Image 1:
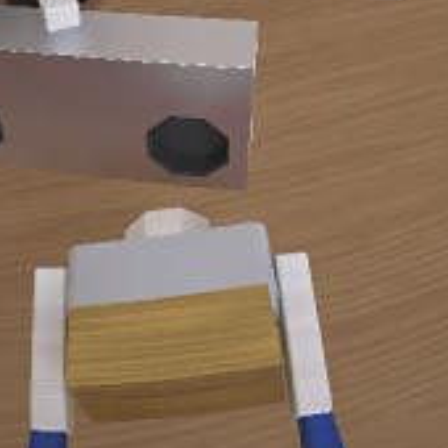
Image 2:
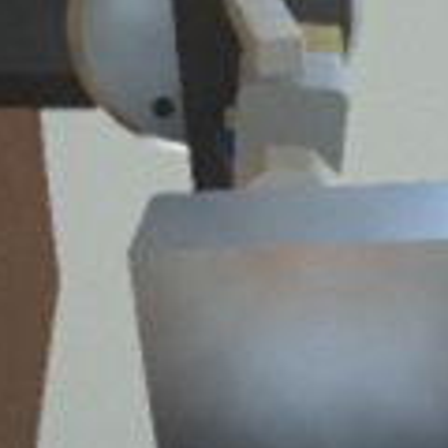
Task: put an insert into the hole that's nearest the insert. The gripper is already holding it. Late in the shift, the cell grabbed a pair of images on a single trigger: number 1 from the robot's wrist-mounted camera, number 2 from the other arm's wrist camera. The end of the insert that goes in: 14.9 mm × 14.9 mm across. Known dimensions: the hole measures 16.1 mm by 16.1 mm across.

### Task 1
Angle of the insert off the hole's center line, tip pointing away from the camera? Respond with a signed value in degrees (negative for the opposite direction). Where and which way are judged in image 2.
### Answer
12
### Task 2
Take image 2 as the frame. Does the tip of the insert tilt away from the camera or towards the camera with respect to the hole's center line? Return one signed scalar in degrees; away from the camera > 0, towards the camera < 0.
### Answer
12
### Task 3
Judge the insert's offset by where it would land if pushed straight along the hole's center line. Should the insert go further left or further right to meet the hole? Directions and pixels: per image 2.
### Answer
left
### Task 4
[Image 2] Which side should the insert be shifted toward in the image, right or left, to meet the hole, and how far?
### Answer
Left, 1.6 mm
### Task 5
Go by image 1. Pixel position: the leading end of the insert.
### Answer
(169, 233)
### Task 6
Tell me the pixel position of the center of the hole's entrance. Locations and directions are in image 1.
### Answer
(187, 147)
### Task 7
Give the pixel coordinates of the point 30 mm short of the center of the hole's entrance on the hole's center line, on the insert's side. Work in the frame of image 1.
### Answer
(164, 264)
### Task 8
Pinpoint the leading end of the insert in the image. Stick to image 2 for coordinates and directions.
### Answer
(285, 214)
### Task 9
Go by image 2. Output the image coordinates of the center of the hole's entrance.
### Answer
(268, 292)
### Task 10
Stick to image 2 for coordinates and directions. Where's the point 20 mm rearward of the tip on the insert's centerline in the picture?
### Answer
(285, 144)
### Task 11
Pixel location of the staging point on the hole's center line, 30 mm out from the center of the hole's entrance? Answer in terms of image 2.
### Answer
(274, 199)
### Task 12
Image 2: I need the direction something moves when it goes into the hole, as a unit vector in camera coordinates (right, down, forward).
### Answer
[0.04, 0.27, -0.96]
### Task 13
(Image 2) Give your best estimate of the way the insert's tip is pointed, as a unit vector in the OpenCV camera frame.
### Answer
[0.05, 0.46, -0.89]
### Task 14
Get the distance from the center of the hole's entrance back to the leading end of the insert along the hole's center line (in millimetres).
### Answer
24.1
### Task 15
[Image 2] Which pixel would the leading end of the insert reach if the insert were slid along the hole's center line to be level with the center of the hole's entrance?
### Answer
(282, 291)
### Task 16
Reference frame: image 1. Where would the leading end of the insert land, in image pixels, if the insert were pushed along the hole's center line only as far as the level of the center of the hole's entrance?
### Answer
(187, 142)
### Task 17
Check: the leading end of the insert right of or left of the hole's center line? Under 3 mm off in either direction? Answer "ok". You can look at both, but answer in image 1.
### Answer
ok
